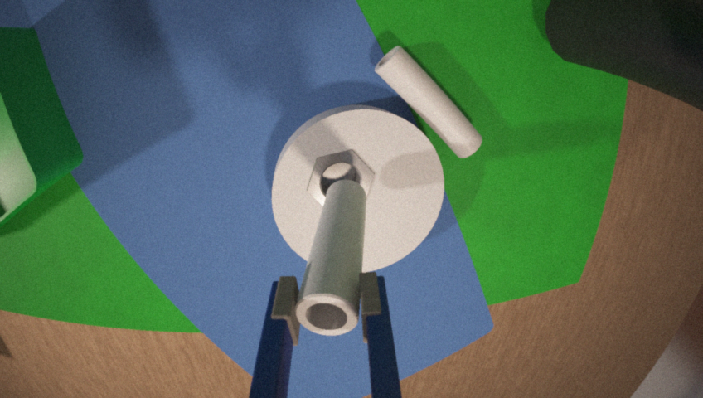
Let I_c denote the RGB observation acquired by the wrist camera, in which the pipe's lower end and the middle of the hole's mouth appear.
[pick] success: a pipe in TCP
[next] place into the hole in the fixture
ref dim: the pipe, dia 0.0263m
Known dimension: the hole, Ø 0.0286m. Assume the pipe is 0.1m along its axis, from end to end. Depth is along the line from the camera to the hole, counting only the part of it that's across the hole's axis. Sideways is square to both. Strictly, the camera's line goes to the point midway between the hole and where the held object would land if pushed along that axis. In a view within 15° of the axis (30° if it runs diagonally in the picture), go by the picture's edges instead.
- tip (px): (346, 197)
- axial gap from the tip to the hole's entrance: 24.2 mm
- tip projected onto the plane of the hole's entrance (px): (341, 185)
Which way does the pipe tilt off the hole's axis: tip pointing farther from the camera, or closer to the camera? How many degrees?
closer, 1°
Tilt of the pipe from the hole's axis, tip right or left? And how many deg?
right, 15°
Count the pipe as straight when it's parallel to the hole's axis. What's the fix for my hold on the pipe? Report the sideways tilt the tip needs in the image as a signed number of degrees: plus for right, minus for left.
-15°
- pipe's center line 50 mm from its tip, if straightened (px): (361, 234)
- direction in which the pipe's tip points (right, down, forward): [0.07, -0.47, 0.88]
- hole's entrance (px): (341, 182)
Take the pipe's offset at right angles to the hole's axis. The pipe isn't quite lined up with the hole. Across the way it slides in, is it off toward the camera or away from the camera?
away
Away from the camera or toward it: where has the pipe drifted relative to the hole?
Away from it
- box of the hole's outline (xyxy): [321, 163, 360, 201]
